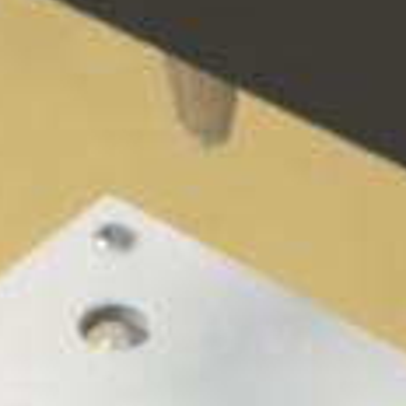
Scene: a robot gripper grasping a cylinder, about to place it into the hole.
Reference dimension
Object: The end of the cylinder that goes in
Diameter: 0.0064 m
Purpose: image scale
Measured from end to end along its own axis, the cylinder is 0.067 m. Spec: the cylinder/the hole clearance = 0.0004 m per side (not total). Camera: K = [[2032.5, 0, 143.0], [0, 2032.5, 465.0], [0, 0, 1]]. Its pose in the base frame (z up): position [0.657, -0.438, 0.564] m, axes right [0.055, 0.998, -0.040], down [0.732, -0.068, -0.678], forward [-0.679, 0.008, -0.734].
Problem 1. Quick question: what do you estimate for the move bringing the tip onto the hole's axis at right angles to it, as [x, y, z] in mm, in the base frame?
[2.9, -10.2, 0.0]

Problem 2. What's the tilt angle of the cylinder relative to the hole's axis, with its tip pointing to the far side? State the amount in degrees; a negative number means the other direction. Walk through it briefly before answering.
If it were straight, the cylinder would be seen about 52° from end-on
It's seen about 58° from end-on
Its upper end leans 58 - 52 = 6° to the far side, so its tip points to the near side
Final answer: -6

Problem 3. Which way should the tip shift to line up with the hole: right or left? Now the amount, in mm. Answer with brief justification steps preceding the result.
Tip at (213, 138), hole at (116, 324)
Gap along the axis ≈ 20.2 mm
Pushed straight in, it lands at (216, 298)
Its miss has a component of 100.7 px right
Scale that way ≈ 9.98 px/mm
Offset = 100.7 / 9.98 = 10.1 mm
Final answer: 10.1 mm left

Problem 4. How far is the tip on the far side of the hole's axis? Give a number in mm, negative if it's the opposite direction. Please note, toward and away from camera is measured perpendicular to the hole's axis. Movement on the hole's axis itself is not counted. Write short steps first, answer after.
Tip at (213, 138), hole at (116, 324)
Gap along the axis ≈ 20.2 mm
Pushed straight in, it lands at (216, 298)
Its miss has a component of 21.8 px to the far side
Scale that way ≈ 6.82 px/mm
Offset = 21.8 / 6.82 = 3.2 mm
Final answer: +3.2

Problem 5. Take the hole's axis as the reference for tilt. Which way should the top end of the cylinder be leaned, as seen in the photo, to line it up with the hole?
Right

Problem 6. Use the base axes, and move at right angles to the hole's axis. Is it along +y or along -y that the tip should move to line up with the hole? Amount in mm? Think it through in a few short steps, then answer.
Move right ≈ -10.1 mm, along [0.03, 1.00, 0.00]
Move to the far side ≈ -3.2 mm, along [-1.00, 0.03, 0.00]
y: -10.1 × 1.0 + -3.2 × 0.03 = -10.2 mm
Final answer: 10.2 mm -y

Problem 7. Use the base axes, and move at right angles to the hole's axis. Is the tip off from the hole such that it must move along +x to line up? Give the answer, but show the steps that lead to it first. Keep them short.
Move right ≈ -10.1 mm, along [0.03, 1.00, 0.00]
Move to the far side ≈ -3.2 mm, along [-1.00, 0.03, 0.00]
x: -10.1 × 0.03 + -3.2 × -1.0 = 2.9 mm
Final answer: Yes

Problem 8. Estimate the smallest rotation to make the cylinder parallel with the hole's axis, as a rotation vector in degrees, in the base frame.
[-12, 6, 0]

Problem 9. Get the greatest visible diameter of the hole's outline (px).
71

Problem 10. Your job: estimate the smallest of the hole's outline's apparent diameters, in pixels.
48

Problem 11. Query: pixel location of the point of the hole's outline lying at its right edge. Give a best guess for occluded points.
(152, 322)

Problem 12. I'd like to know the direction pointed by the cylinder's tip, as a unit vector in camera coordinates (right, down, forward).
[0.25, 0.72, 0.64]

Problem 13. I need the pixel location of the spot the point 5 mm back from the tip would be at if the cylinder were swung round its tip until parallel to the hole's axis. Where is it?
(212, 94)

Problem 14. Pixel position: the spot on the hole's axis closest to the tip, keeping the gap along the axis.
(105, 164)
